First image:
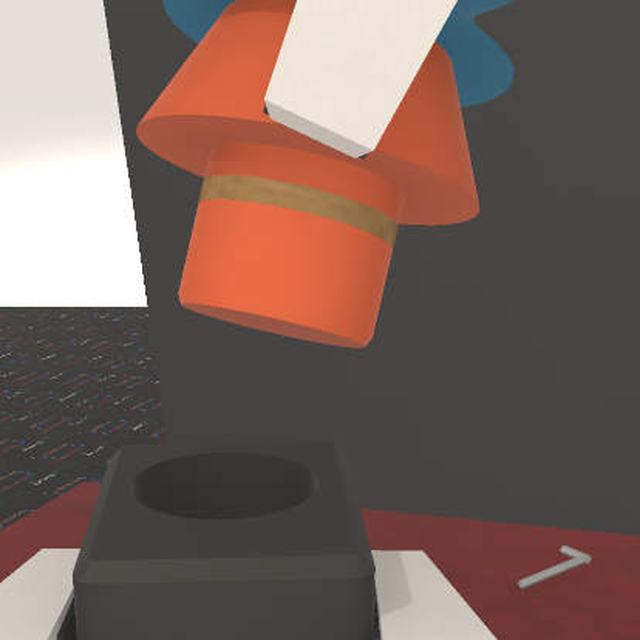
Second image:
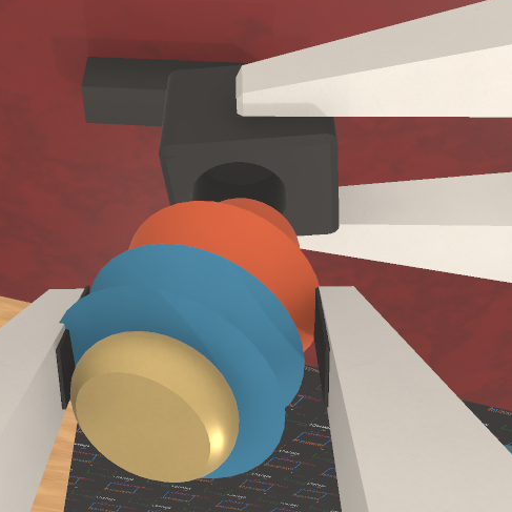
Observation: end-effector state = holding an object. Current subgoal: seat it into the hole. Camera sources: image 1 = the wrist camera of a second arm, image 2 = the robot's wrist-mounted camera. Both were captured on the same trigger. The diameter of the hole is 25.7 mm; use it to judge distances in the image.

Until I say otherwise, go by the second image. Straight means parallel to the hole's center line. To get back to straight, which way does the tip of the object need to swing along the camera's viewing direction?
Toward the camera
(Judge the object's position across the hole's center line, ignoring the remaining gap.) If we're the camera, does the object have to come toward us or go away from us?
away from us
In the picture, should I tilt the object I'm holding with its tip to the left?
Yes
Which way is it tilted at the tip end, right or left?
right
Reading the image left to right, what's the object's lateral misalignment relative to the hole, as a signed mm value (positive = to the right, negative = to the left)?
+3 mm
